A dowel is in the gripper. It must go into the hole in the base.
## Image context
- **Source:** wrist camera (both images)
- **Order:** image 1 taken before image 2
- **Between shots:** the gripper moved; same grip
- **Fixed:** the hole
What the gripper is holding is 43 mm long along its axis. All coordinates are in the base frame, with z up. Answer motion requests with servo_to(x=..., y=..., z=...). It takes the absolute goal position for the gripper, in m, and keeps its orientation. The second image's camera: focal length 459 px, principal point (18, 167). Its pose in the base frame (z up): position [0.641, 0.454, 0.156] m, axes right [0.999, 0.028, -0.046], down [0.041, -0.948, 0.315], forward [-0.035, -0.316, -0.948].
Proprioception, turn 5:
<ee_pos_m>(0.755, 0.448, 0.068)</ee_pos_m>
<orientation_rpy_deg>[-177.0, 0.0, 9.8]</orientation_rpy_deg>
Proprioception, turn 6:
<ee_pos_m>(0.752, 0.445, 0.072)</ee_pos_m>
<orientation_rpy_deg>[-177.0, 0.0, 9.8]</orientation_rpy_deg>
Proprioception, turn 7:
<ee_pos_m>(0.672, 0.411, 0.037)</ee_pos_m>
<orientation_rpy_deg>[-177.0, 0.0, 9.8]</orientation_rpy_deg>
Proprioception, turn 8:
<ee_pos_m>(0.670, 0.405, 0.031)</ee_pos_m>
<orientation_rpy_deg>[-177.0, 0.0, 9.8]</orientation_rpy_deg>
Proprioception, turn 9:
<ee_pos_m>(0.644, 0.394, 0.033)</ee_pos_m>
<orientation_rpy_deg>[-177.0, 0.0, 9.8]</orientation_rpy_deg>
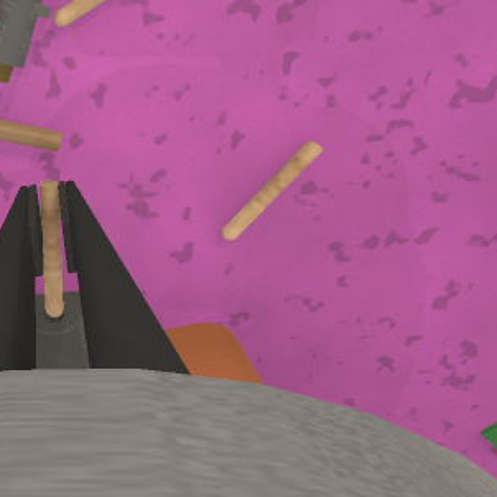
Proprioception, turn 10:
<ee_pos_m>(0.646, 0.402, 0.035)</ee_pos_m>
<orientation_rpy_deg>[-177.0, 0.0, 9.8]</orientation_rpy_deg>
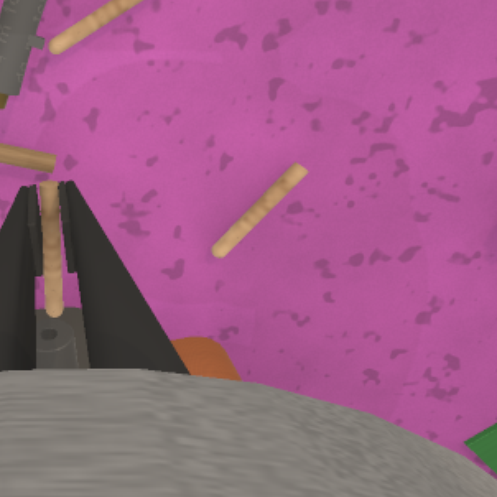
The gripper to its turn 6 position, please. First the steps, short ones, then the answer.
Now at (0.646, 0.402, 0.035)
Move by (0.106, 0.043, 0.037)
x: 0.646 + 0.106 = 0.752
y: 0.402 + 0.043 = 0.445
z: 0.035 + 0.037 = 0.072
Answer: servo_to(x=0.752, y=0.445, z=0.072)
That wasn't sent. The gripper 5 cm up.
servo_to(x=0.646, y=0.402, z=0.085)
